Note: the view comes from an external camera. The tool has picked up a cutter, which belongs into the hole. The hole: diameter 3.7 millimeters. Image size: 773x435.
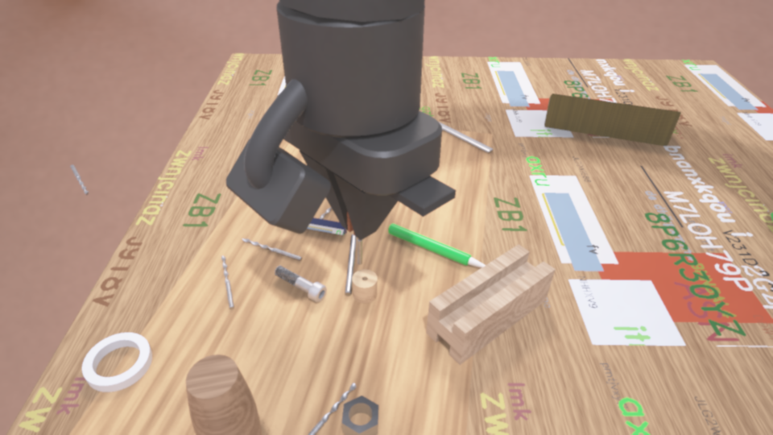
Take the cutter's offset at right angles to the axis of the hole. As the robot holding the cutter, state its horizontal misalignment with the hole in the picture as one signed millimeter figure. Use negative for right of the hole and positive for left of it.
+3.1 mm

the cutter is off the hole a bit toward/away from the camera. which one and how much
away, 10.9 mm
